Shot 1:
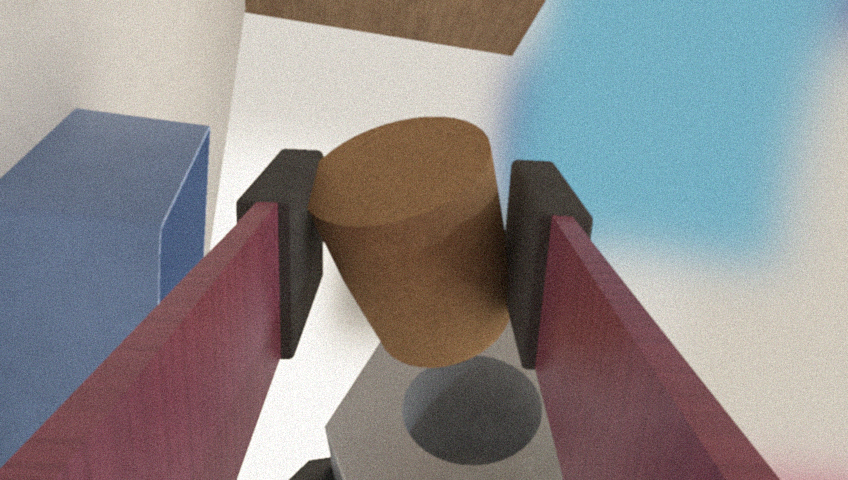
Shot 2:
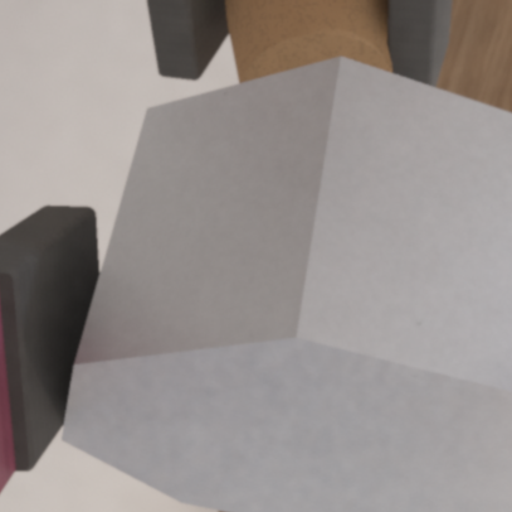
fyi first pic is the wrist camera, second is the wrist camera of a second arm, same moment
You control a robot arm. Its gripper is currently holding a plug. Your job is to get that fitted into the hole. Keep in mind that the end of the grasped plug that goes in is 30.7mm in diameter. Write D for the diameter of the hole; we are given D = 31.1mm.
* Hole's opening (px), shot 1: (471, 406)
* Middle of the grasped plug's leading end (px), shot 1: (444, 316)
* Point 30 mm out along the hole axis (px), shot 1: (470, 305)
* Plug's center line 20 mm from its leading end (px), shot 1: (418, 236)
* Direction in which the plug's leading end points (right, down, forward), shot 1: [0.24, 0.77, 0.59]
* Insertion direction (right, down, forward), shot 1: [0.04, 0.80, 0.60]
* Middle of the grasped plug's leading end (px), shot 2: (317, 90)
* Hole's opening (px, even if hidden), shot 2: (327, 242)
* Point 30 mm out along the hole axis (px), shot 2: (348, 99)
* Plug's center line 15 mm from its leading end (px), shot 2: (311, 27)
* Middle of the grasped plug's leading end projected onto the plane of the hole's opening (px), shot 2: (293, 232)
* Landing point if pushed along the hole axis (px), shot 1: (448, 415)
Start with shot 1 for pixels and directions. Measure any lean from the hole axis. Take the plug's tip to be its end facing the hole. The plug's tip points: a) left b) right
b
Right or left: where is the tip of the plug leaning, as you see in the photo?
right
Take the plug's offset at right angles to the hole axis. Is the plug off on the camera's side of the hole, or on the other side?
the camera's side
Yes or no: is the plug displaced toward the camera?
Yes
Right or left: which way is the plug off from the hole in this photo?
It's off to the left.
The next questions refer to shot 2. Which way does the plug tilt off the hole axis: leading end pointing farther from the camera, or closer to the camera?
Closer
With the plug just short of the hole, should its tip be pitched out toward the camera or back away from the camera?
Back away from the camera
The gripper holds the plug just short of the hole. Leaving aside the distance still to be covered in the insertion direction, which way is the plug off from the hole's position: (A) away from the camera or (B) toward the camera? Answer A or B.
B
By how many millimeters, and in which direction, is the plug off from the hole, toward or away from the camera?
1.4 mm toward the camera
